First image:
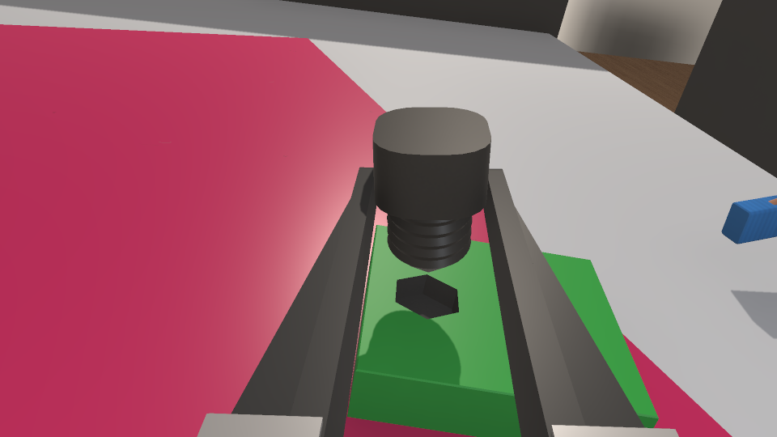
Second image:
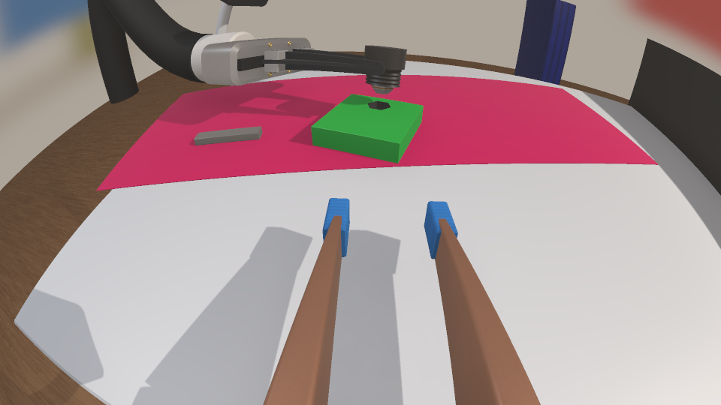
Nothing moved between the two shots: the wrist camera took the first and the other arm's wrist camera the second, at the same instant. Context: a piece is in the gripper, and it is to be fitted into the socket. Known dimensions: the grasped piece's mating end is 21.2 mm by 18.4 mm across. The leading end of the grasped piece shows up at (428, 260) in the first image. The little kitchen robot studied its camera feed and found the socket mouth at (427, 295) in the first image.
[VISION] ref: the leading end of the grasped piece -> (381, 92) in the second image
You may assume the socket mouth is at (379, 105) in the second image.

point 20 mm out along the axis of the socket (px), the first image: (439, 243)
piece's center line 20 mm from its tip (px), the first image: (429, 204)
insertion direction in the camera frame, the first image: [-0.16, 0.85, 0.50]
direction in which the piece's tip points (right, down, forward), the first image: [0.01, 0.87, 0.49]
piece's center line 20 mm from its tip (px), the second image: (383, 72)
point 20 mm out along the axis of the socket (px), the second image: (379, 85)
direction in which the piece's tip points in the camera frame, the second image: [-0.08, 0.85, 0.53]
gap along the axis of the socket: 12.3 mm
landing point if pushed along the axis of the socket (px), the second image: (381, 104)
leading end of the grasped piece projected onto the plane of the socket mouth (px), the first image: (421, 291)
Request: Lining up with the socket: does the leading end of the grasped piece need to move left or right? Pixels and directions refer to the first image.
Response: right
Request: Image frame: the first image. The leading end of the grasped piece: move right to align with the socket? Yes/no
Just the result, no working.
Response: yes
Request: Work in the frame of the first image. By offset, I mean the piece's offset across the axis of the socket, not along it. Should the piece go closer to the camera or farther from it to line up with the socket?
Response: Closer
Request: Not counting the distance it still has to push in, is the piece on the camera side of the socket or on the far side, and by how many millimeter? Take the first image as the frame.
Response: On the far side, 1.2 mm.
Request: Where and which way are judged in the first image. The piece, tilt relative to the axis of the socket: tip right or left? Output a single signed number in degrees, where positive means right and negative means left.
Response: 10
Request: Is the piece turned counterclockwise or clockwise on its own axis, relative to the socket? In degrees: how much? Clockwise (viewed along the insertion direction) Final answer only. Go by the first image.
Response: 0°
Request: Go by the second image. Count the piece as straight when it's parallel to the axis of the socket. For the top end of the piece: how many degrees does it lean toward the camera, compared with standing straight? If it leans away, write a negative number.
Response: -9°
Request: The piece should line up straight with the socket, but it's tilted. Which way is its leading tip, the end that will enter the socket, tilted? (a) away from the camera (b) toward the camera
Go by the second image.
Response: b
